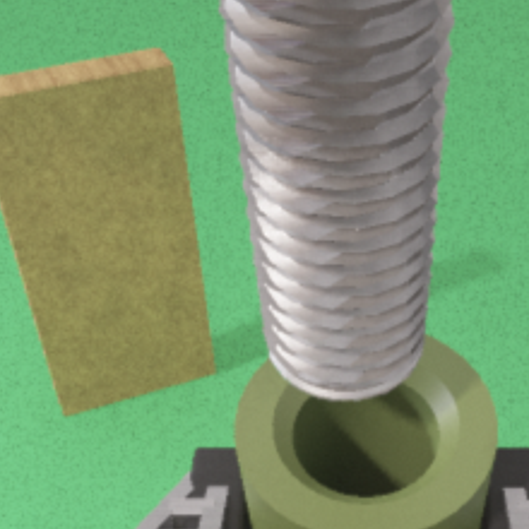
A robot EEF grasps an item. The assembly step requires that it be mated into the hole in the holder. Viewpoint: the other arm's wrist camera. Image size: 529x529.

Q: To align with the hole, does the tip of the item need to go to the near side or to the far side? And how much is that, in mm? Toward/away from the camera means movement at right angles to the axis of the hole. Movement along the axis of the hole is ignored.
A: near side, 2.1 mm
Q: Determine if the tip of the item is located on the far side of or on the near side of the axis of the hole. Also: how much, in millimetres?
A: far side, 2.1 mm
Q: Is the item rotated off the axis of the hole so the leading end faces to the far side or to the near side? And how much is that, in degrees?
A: 0°
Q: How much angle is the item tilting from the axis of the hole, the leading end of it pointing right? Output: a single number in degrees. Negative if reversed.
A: 0
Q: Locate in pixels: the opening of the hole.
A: (365, 423)
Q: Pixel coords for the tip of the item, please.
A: (345, 340)
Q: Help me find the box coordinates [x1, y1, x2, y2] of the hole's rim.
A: [291, 364, 440, 487]
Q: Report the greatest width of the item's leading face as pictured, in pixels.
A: 146 px
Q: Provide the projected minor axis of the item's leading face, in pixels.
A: 113 px
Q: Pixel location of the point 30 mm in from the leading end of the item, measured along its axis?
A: (338, 72)
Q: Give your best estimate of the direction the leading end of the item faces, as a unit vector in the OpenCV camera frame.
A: [0.01, 0.52, 0.86]
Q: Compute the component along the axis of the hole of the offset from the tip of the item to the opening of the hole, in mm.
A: 11.3 mm
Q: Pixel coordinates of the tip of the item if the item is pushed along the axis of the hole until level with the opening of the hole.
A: (347, 407)
